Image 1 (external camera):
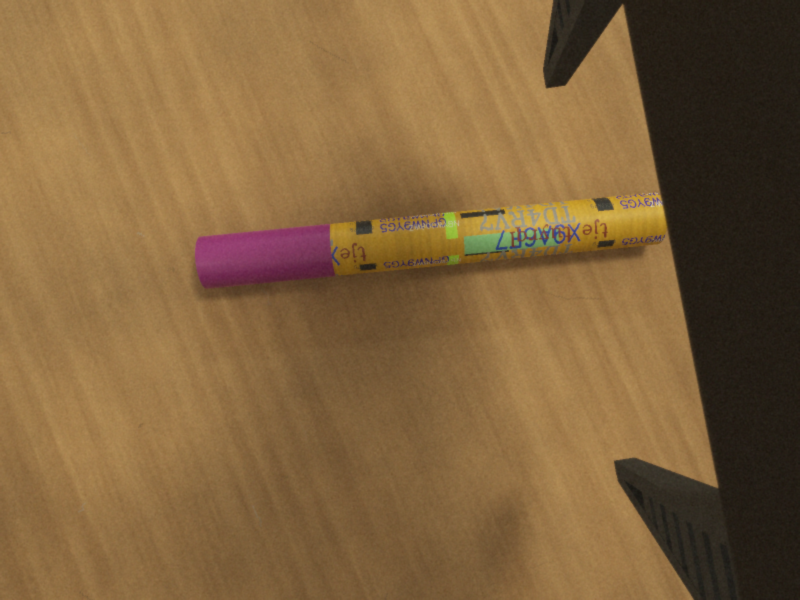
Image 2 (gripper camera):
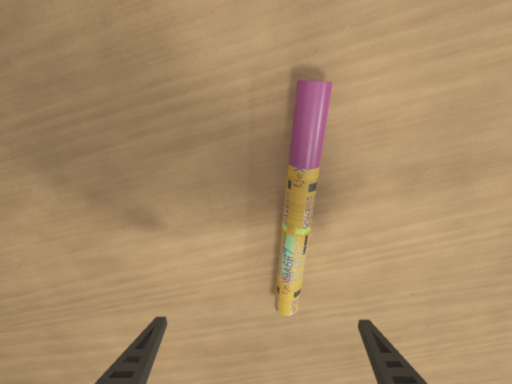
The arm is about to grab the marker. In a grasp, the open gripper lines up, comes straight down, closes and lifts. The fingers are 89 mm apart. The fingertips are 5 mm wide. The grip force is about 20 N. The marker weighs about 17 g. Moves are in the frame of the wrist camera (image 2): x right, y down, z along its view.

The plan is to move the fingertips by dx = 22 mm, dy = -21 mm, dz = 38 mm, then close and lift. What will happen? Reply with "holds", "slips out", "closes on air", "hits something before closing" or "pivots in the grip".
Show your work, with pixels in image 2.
Open fingertips: [223, 256] and [370, 257]
Their height above the table: 9 mm
Way in: clear.
The fingers overlap it by 7 mm from their tips.
Width at the pads: 15 mm
Once gripped, the pads press on it about 5° from head-on.
Weight: about 17 g
Center of mass: [297, 214], 29 mm horizontally from the middle of where it's gripped
The pads can hold that.
Answer: holds
